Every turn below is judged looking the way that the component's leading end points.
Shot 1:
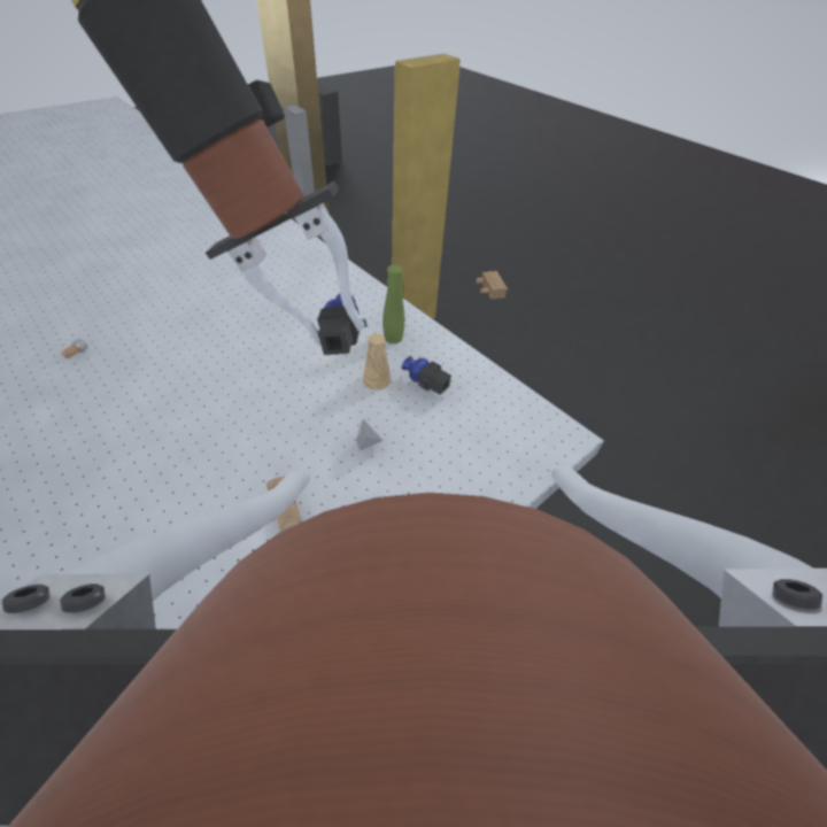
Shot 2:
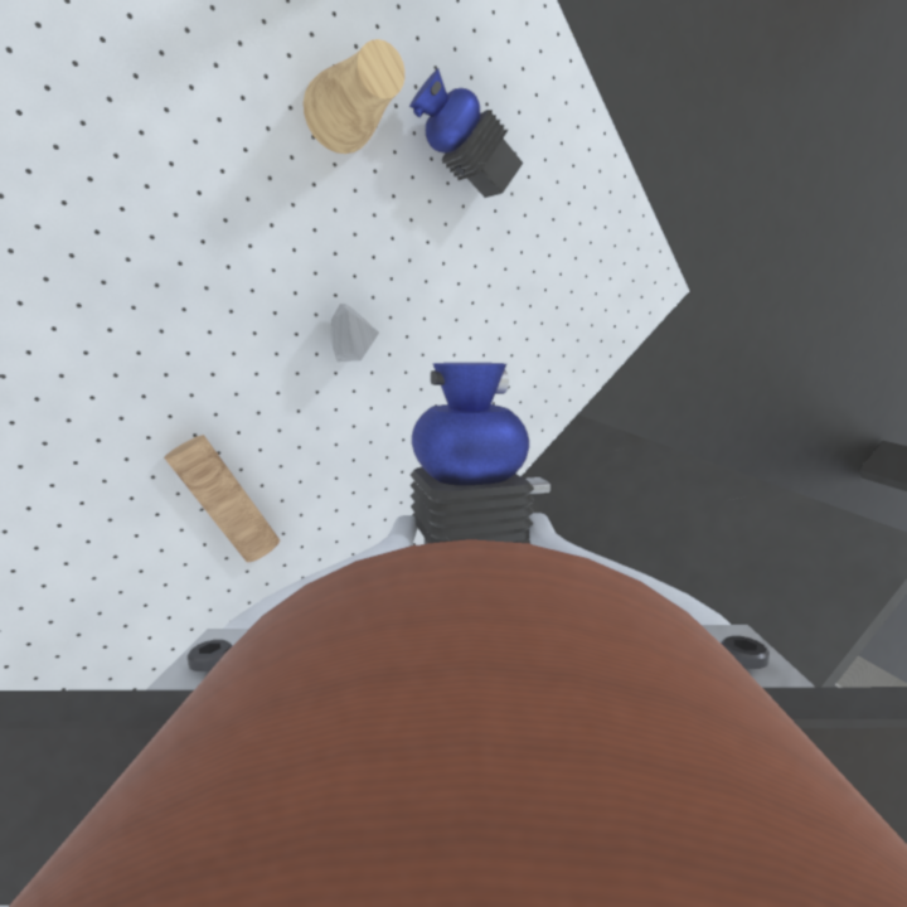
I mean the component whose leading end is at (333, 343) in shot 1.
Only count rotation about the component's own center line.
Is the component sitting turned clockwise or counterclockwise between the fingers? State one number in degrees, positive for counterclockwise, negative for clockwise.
18
